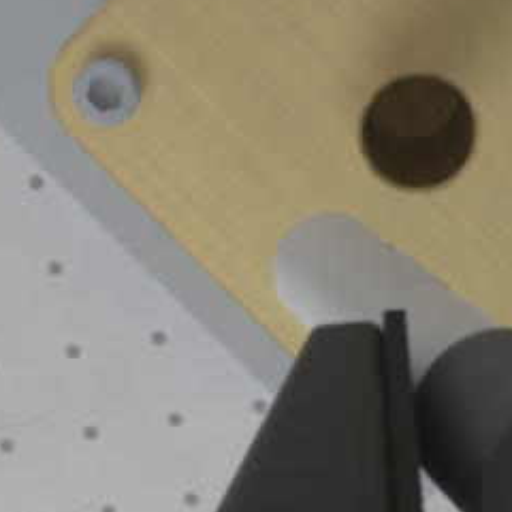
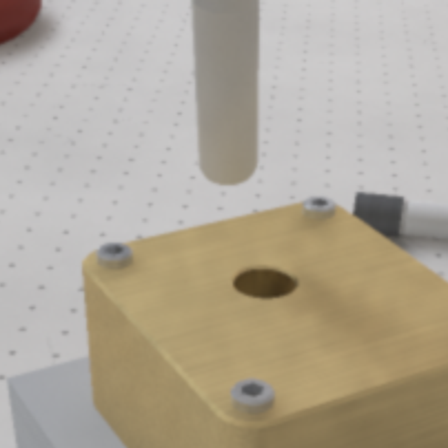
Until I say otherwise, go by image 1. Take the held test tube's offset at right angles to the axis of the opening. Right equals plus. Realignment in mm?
8.2 mm

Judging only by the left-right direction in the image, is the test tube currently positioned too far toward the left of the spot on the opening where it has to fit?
Yes

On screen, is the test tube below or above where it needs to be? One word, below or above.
below

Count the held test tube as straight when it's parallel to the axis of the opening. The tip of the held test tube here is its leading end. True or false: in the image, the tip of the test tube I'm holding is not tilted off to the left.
False

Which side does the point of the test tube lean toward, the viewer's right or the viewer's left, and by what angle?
The viewer's left, 15°

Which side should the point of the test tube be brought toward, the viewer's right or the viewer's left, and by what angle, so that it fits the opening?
The viewer's right, 15°
